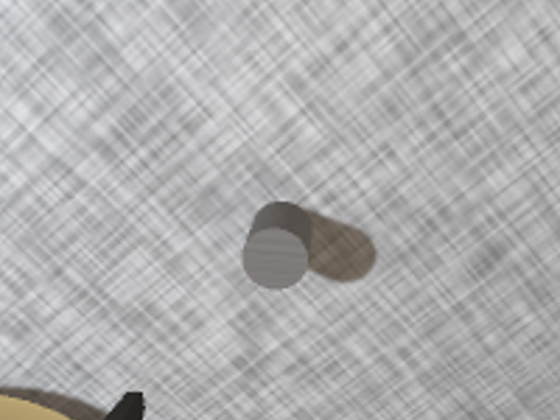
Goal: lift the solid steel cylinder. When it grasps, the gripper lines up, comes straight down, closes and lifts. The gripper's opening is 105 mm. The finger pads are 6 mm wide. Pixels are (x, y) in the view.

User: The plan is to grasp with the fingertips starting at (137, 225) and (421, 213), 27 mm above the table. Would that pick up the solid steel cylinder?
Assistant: No.
